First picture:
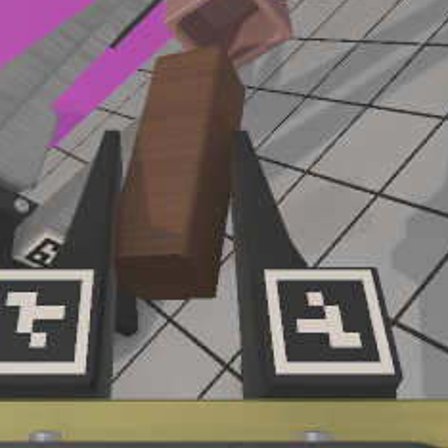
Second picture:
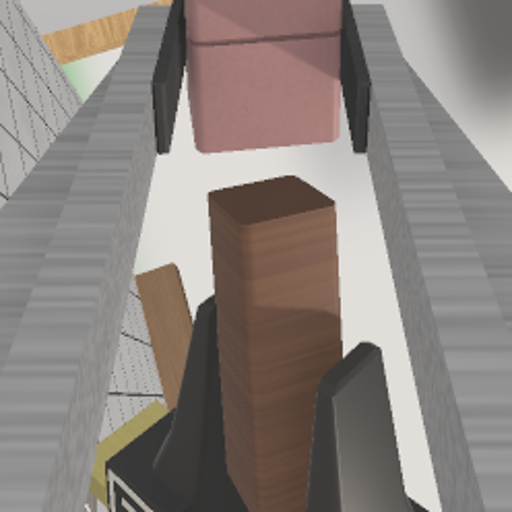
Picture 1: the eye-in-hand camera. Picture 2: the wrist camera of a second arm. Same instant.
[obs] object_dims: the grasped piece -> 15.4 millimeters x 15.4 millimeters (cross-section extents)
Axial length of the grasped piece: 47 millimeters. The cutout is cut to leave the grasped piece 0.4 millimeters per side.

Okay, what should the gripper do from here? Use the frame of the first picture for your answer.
Tilt the grasped piece's tail end 11° to the right and 6° nearer to the camera, pivoting on its tip. Twist it 15° anticlockwise, as seen from its tail end. Shift the grasped piece 6.5 mm to the right and 3.9 mm nearer to the camera. Then slide it straight in.

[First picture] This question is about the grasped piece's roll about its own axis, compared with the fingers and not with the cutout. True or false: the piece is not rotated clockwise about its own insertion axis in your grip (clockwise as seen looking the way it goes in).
True
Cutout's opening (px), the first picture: (228, 30)
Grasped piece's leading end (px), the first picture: (201, 76)
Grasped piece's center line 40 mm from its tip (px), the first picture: (167, 243)
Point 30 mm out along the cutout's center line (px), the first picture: (238, 127)
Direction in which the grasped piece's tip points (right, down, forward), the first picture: [0.18, -0.78, 0.61]
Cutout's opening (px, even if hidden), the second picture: (259, 115)
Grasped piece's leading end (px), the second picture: (269, 198)
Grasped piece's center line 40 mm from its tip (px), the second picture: (284, 441)
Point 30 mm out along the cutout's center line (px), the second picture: (262, 275)
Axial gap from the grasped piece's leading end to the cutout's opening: 10.0 mm
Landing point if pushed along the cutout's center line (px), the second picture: (268, 139)
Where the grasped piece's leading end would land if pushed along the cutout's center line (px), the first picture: (199, 47)

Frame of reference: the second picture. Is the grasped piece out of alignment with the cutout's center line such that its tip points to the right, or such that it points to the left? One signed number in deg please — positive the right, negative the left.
-2
